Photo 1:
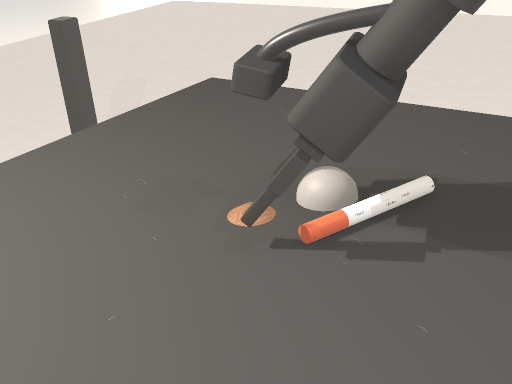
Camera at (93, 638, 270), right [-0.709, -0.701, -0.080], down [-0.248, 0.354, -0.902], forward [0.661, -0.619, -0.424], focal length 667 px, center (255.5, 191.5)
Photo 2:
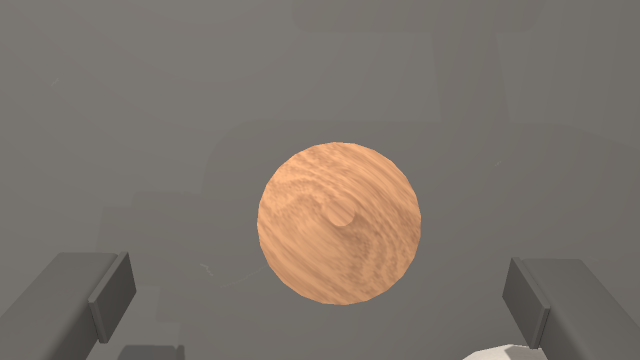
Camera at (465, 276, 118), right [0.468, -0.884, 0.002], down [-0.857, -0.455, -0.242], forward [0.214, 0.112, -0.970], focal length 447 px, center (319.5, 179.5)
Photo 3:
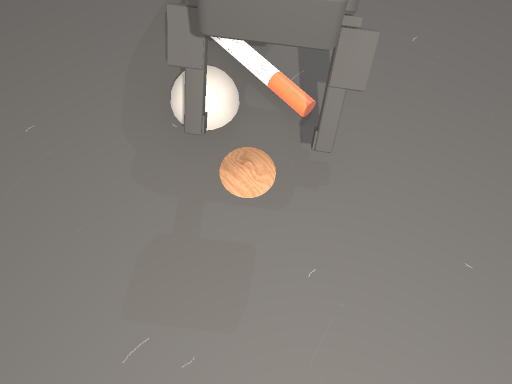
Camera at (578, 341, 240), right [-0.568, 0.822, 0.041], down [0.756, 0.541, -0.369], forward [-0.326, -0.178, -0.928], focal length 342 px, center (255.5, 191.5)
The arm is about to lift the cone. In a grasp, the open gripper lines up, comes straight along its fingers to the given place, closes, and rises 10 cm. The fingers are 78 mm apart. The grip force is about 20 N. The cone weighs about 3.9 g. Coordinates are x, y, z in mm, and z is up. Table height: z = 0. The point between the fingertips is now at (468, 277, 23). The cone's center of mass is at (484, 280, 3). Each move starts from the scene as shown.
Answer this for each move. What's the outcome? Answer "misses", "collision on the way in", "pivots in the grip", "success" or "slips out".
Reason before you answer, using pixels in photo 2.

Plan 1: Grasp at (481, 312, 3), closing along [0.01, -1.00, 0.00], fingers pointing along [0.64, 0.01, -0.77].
Open fingertips: (104, 107) and (358, 237)
Their height above the table: 3 mm
Way in: a finger hits the cone at (346, 265).
Answer: collision on the way in

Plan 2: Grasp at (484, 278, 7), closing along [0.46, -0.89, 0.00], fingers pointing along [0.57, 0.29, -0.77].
Open fingertips: (193, 216) and (503, 220)
Their height above the table: 7 mm
Way in: clear.
The fingers overlap it by 6 mm from their tips.
They meet a corner or a slope.
That's too steep for friction to hold.
Answer: slips out
